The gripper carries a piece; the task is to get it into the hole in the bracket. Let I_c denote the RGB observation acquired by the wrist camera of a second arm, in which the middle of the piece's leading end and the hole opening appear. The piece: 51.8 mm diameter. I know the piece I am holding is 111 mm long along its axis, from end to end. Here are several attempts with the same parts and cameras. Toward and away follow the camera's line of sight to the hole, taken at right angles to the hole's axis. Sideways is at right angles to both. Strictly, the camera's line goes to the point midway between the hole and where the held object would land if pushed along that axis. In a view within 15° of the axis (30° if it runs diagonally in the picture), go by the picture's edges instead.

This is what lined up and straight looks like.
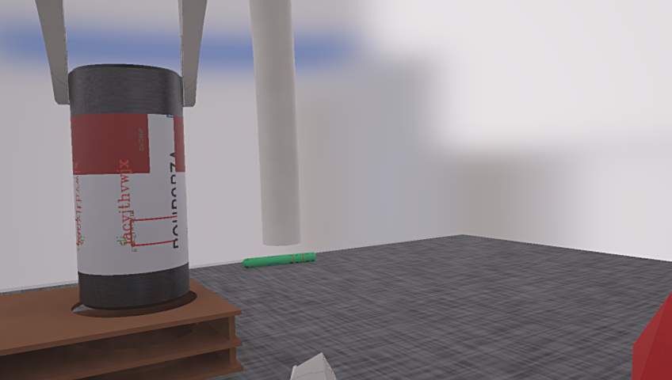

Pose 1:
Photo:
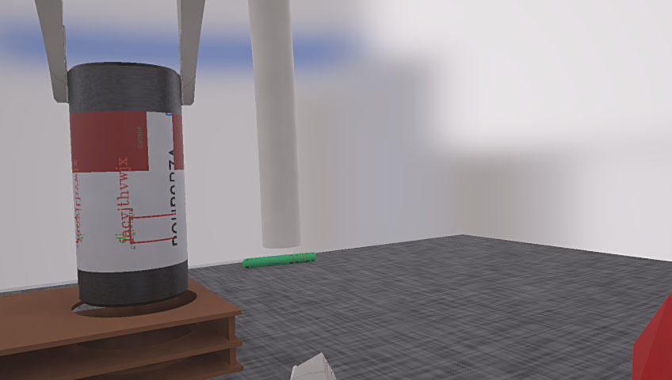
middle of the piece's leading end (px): (135, 294)
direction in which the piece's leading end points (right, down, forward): [0.03, 1.00, 0.05]

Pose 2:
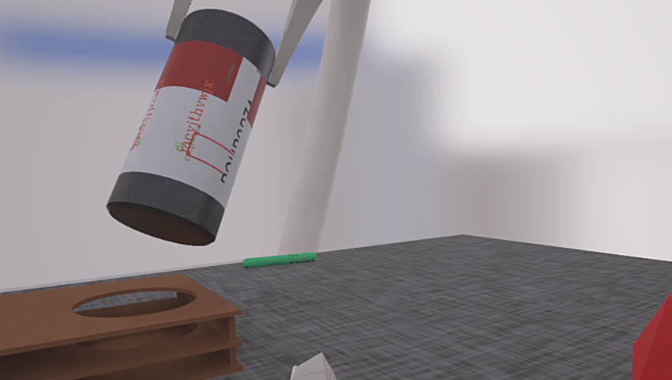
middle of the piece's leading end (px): (160, 228)
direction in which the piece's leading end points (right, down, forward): [-0.22, 0.90, -0.37]

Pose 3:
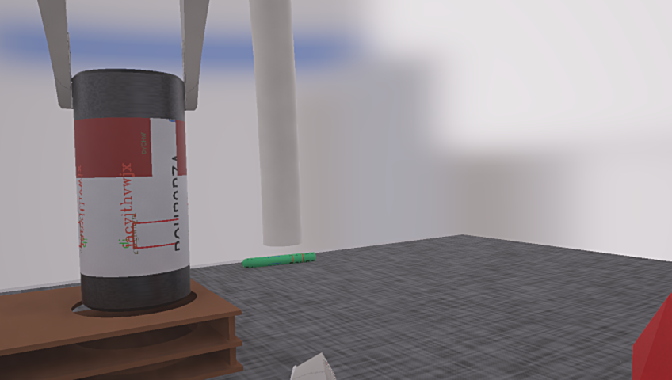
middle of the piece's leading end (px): (138, 298)
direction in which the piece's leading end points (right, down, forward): [0.02, 1.00, 0.05]

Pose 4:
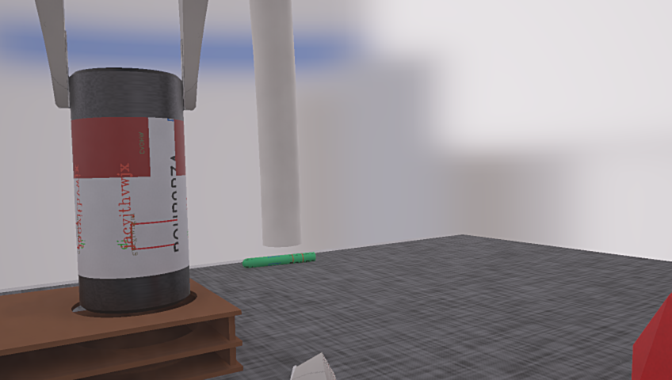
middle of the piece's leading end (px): (137, 300)
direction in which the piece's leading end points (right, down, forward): [0.03, 1.00, 0.05]

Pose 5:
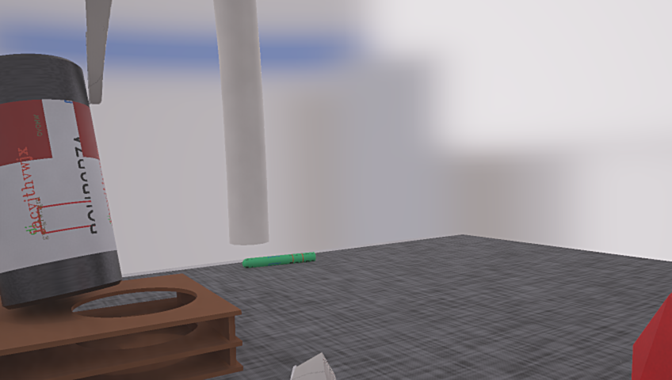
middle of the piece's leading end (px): (65, 296)
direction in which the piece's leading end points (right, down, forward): [0.21, 0.98, -0.05]

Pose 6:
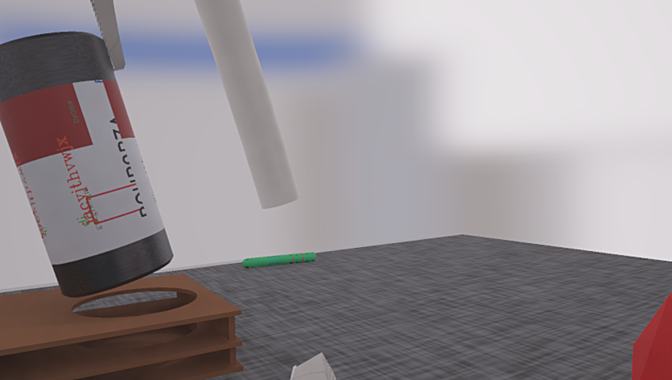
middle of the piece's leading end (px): (121, 277)
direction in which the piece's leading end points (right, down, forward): [0.27, 0.96, 0.12]

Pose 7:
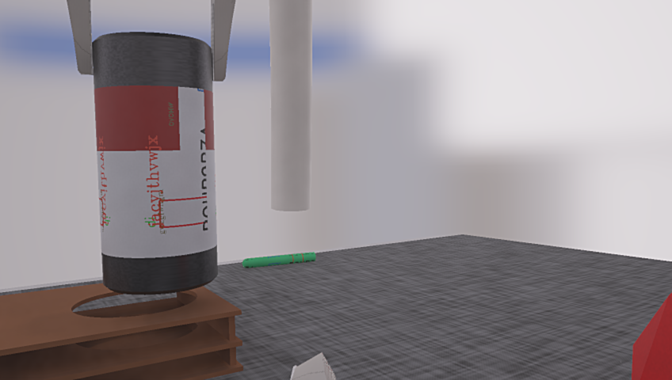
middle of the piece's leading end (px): (162, 281)
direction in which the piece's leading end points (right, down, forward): [0.01, 1.00, 0.08]
